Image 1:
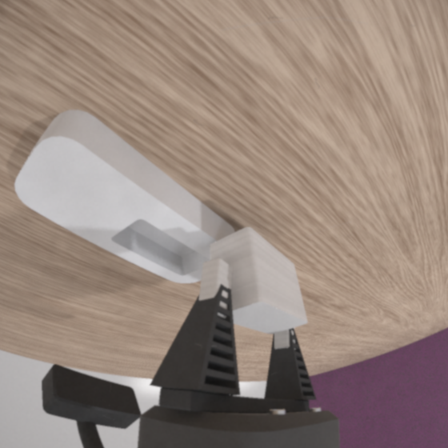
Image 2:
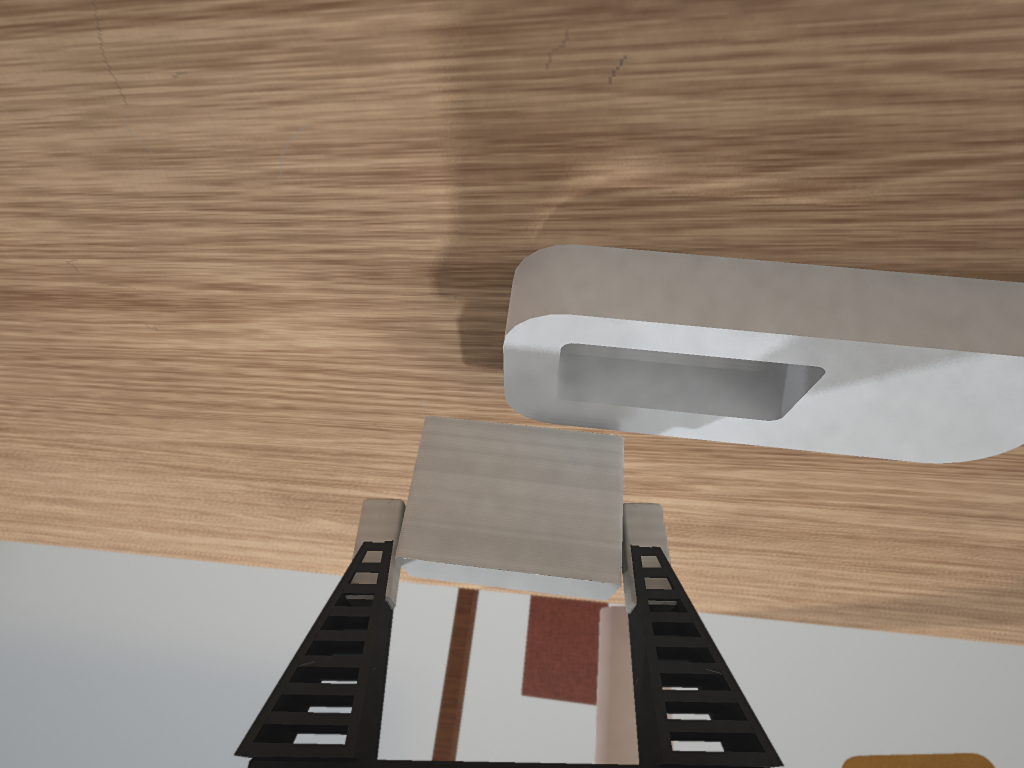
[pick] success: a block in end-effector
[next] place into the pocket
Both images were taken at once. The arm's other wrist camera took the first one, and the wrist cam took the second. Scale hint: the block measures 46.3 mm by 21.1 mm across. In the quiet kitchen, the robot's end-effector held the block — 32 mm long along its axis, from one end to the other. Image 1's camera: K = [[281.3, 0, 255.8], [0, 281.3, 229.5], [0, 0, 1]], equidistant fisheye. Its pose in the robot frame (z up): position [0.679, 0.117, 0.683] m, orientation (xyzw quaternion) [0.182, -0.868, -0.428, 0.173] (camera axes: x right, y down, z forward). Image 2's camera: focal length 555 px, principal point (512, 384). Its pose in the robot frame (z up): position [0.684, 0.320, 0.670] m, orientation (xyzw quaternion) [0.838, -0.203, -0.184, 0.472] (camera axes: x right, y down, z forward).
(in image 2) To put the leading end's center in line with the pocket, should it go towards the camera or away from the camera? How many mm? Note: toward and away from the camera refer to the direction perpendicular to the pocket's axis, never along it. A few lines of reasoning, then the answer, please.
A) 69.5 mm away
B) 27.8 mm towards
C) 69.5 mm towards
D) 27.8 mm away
Image 2: leading end at (523, 443), pocket at (678, 385)
Image 1: leading end at (256, 256), pocket at (164, 251)
Let g be the gap along the axis, d the offset away from image 2's camera, and s the offset to the right in image 2
s ≈ -32.6 mm
In image 2 it looks 13.2 mm out along the axis: 0.87 g + 0.49 d + 0.08 s = 13.2
In image 1 it looks 0.6 mm out along the axis: 0.85 g - 0.42 d - 0.31 s = 0.6
Solving: g = 2.5 mm, d = 27.8 mm
Final answer: B
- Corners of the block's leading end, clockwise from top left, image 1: (207, 245), (248, 225), (295, 265), (261, 278)
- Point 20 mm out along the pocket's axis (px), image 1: (163, 292)
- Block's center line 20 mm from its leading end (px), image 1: (262, 295)
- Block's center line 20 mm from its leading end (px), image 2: (513, 524)
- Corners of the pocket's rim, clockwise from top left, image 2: (561, 341), (830, 367), (778, 421), (553, 399)
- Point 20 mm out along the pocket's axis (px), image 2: (681, 482)
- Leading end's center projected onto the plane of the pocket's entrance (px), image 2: (524, 434)
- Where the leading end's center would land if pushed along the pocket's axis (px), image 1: (255, 252)
